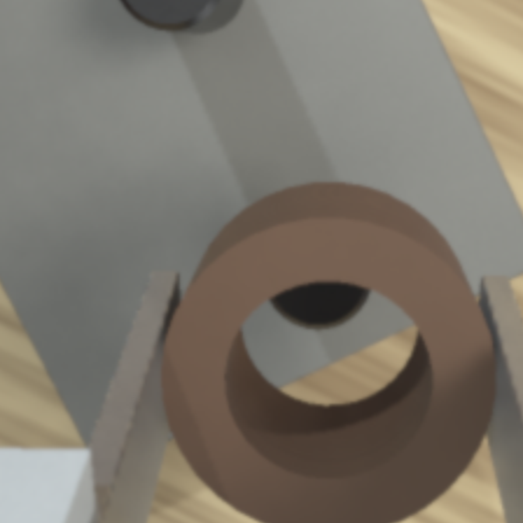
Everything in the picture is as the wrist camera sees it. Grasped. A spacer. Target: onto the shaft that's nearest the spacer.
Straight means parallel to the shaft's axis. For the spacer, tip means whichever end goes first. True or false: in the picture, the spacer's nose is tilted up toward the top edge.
True
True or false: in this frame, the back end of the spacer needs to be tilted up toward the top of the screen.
True
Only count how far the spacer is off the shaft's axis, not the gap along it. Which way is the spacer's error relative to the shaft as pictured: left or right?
Right
